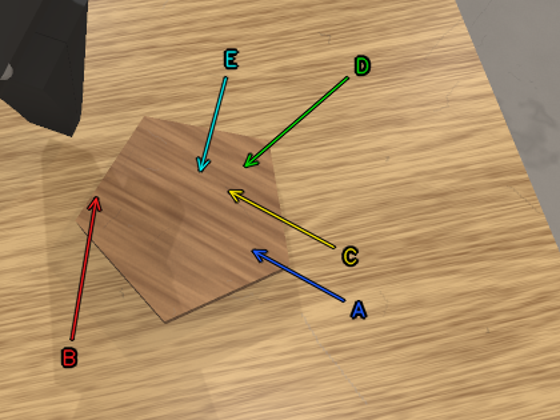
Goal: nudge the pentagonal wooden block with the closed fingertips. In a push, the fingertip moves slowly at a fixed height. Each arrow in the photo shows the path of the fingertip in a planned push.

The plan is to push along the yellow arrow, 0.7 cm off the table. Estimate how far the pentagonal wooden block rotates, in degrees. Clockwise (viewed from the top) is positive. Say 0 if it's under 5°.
-18
